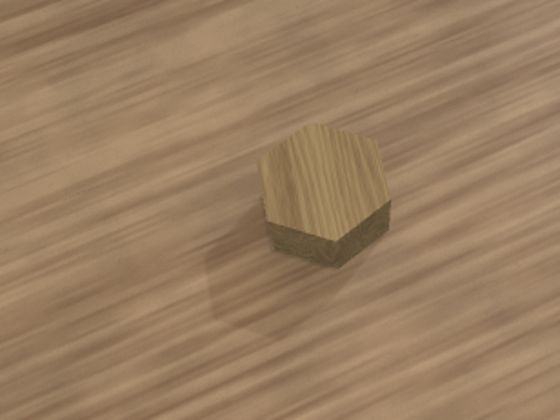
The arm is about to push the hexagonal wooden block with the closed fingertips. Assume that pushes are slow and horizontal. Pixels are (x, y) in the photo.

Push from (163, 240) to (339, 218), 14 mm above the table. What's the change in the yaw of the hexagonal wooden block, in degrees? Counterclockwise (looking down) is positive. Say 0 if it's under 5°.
34
